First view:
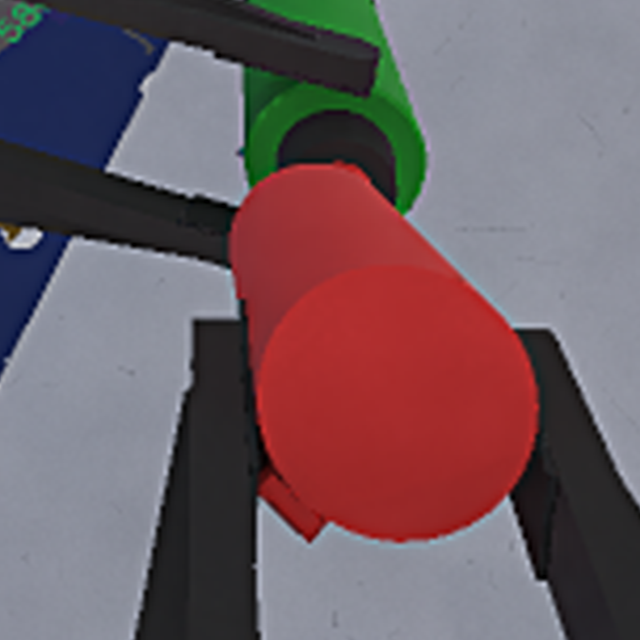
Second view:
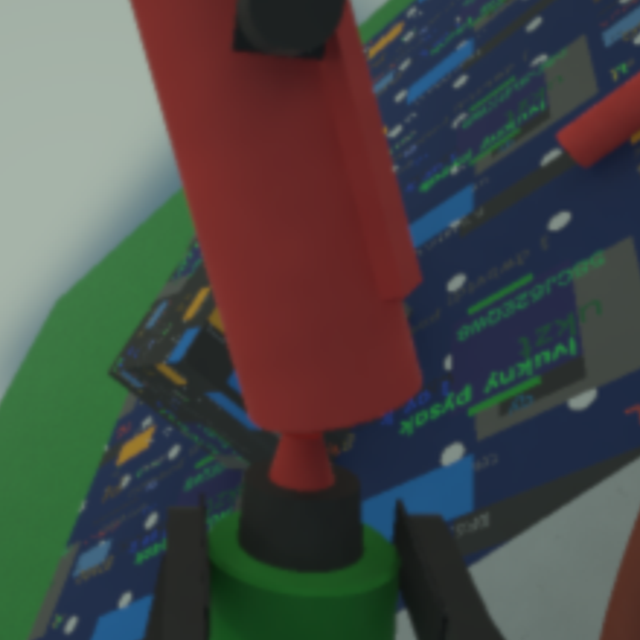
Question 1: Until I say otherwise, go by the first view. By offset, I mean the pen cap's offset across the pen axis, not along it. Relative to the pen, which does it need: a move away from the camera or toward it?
toward
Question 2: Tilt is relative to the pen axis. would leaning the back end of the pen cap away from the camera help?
yes
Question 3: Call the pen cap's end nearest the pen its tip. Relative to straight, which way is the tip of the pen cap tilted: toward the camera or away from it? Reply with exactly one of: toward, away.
away
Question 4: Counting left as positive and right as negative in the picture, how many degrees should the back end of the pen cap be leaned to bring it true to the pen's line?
5°
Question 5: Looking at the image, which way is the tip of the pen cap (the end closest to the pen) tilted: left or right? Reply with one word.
left
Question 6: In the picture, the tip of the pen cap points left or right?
left
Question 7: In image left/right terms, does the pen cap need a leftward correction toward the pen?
No
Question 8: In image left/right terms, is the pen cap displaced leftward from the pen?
Yes
